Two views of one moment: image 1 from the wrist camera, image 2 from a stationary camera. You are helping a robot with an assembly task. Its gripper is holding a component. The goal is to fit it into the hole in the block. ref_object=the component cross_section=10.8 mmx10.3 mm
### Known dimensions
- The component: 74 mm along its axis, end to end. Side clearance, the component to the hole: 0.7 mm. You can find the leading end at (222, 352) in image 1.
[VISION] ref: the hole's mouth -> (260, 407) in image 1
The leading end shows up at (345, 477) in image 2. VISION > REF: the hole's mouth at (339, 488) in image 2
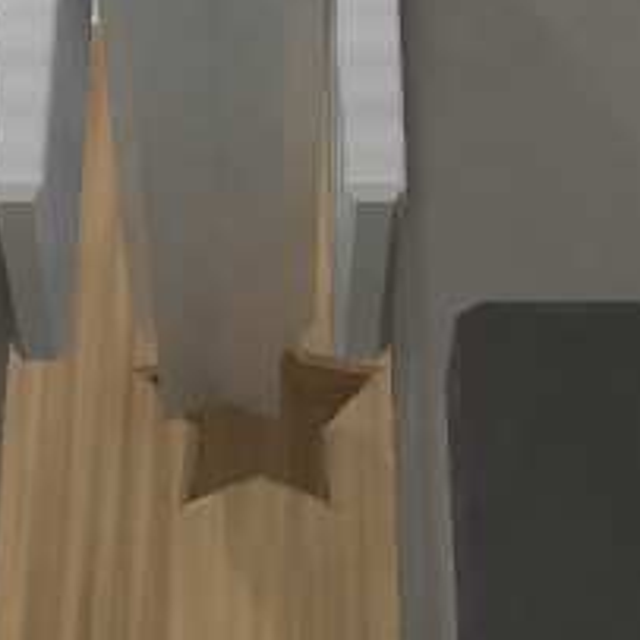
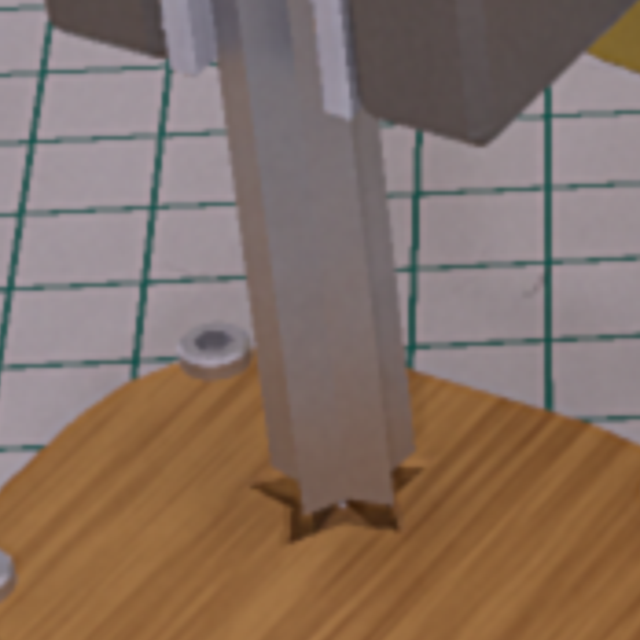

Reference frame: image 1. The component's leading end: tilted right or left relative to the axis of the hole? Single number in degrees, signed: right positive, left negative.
0
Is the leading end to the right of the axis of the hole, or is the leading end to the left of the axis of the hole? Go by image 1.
left
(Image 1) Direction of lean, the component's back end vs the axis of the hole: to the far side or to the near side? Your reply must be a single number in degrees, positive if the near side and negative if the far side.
-1
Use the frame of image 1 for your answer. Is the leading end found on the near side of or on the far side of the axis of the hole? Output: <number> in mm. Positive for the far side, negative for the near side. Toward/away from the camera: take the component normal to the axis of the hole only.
2
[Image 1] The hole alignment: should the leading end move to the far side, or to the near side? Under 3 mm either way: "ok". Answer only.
ok
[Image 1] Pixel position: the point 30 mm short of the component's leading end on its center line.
(213, 72)
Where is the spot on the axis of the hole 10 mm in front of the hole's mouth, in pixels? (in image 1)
(260, 333)
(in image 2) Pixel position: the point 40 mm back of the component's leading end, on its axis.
(289, 17)
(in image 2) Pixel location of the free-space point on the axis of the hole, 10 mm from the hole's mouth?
(326, 380)
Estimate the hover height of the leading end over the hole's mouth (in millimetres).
3 mm
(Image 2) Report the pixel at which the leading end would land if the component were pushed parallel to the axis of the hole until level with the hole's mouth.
(349, 511)
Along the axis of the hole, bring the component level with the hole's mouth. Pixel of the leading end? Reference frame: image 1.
(223, 375)
